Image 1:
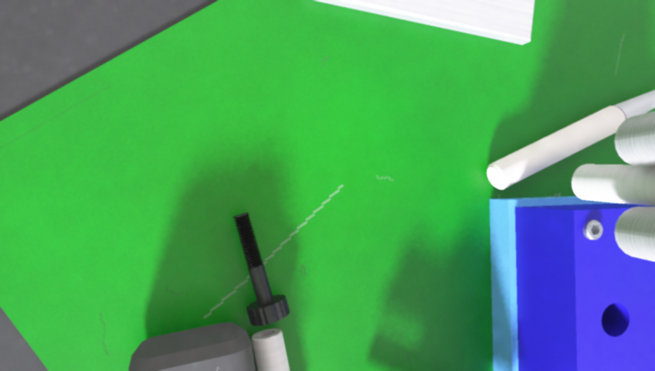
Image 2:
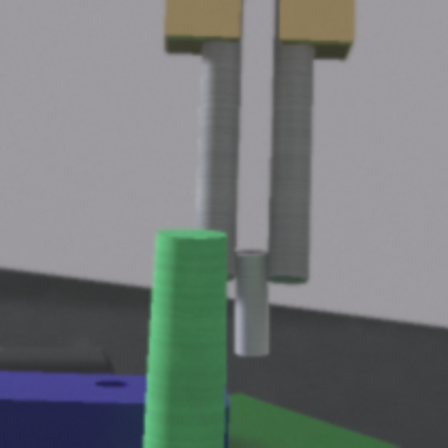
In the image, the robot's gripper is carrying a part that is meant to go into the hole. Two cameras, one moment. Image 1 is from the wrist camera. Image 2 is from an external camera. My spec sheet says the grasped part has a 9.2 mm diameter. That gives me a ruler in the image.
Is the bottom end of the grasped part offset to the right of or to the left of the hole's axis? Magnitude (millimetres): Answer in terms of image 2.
Right, 39 mm
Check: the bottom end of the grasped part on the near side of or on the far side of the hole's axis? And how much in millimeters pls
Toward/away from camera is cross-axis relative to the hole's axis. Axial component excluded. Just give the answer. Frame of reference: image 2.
Far side, 16 mm
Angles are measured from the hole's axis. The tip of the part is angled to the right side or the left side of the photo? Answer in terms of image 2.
It is angled to the right side.
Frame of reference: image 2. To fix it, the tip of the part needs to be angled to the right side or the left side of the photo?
It needs to be angled to the left side.
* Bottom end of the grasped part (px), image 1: (586, 181)
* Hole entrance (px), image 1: (615, 319)
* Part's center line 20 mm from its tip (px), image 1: (651, 185)
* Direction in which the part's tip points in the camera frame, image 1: [-0.29, -0.05, 0.95]
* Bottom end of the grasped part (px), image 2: (252, 352)
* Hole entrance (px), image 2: (112, 384)
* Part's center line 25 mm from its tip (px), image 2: (251, 263)
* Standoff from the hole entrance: 7 mm
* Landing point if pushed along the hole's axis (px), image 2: (251, 378)
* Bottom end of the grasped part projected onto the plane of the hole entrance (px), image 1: (568, 182)
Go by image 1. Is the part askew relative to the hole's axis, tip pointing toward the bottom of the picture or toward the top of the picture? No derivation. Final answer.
Up
